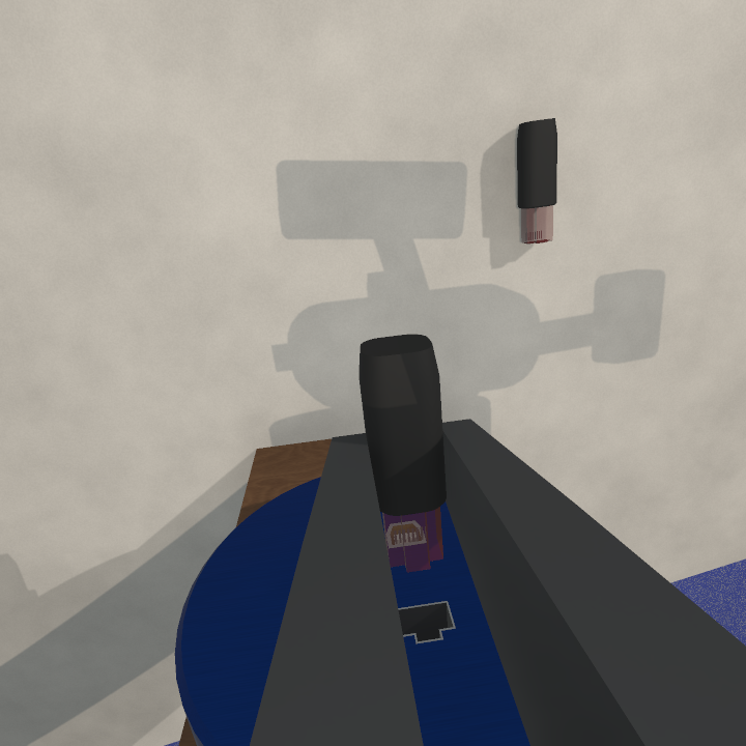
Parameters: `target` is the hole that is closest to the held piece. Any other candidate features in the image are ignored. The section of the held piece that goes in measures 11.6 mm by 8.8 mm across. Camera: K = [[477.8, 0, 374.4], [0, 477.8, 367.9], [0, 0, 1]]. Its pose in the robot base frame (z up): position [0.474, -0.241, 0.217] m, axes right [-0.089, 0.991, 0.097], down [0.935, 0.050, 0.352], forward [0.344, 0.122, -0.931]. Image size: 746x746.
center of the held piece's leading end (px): (414, 553)
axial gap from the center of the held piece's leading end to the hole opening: 17.5 mm
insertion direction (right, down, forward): [0.10, 0.93, 0.36]

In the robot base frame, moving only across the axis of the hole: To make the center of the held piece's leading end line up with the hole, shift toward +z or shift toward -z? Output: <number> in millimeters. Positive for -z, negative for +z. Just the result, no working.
-1.8

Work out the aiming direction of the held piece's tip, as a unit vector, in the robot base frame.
[0.98, 0.19, 0.02]

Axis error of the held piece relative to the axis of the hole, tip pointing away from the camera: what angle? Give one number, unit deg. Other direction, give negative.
-1

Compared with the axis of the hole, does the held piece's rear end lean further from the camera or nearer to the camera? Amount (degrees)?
further, 1 deg
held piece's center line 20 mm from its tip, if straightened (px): (407, 476)
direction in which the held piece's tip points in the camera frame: [0.10, 0.94, 0.34]
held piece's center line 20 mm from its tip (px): (407, 475)

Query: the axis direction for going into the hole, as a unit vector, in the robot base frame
[0.98, 0.19, 0.00]
